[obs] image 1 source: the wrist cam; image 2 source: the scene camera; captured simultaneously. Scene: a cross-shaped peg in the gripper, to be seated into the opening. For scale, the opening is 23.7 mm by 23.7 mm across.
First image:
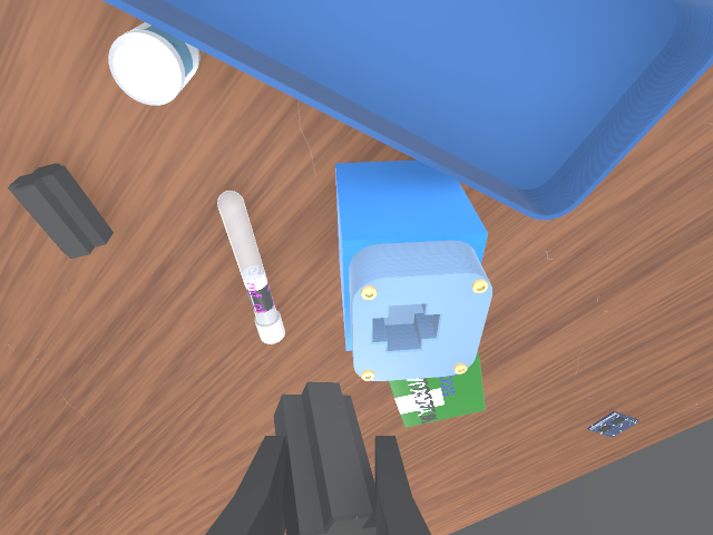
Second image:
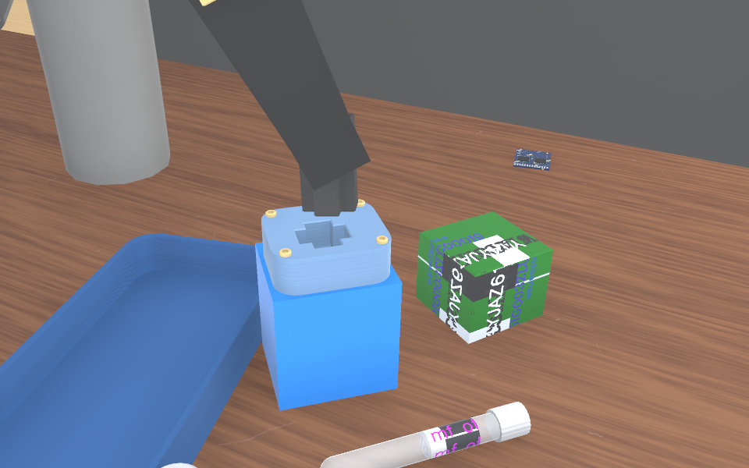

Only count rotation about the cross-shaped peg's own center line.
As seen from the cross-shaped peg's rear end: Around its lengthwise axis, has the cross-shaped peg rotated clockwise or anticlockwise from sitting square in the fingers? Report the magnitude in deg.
21.2° clockwise

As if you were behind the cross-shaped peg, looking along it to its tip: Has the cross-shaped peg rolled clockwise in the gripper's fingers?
yes
